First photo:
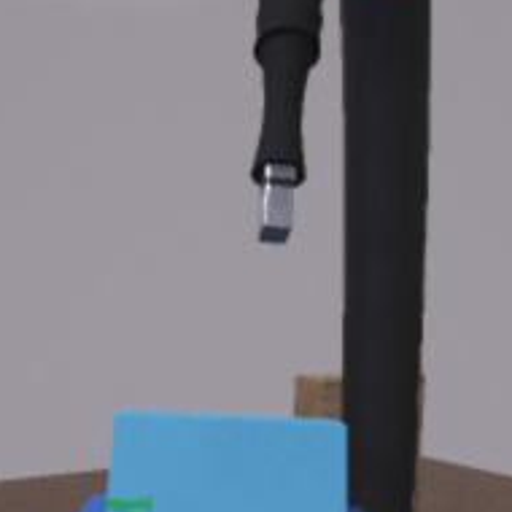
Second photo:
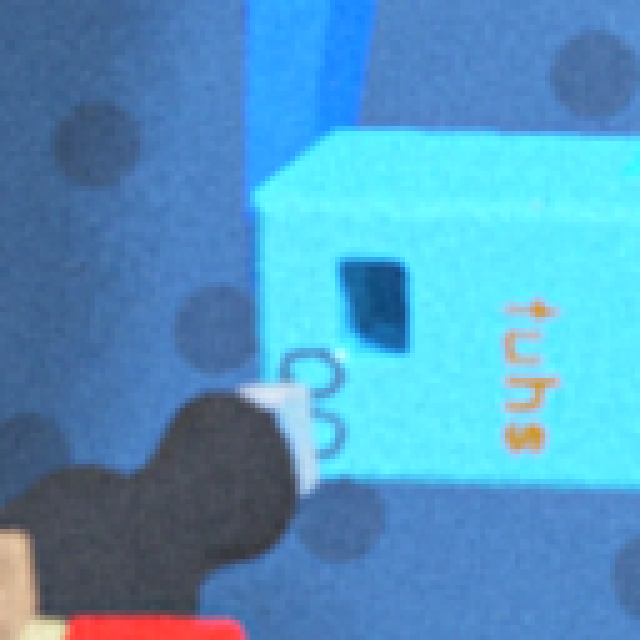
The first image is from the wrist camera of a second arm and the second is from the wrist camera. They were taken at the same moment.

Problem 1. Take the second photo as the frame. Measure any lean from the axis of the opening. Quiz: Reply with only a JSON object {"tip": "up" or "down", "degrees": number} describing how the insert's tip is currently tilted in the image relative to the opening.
{"tip": "down", "degrees": 2.5}
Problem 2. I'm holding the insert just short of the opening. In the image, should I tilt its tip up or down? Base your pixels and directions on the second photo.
Up
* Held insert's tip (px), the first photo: [274, 235]
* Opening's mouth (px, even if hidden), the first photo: [277, 429]
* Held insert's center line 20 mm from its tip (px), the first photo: [283, 101]
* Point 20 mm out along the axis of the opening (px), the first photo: [282, 281]
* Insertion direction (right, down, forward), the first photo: [-0.04, 0.96, -0.26]
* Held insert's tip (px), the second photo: [278, 435]
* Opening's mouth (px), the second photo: [371, 309]
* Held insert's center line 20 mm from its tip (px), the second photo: [155, 537]
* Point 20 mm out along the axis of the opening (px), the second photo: [288, 395]
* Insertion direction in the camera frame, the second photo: [0.04, -0.25, 0.97]
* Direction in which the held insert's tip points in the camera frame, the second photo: [0.07, -0.21, 0.98]
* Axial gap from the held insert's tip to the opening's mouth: 27 mm
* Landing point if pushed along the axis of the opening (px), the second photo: [391, 314]
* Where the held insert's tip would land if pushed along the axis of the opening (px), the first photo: [267, 429]
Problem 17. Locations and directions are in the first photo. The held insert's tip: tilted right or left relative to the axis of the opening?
Left
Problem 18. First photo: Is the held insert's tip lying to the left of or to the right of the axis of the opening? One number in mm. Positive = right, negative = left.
-1
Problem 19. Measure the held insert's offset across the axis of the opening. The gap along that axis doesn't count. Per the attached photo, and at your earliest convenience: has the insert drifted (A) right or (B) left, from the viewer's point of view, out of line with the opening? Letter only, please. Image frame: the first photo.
B
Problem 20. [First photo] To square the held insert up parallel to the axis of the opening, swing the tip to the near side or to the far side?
Near side
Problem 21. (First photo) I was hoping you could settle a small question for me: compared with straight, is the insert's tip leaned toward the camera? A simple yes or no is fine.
No
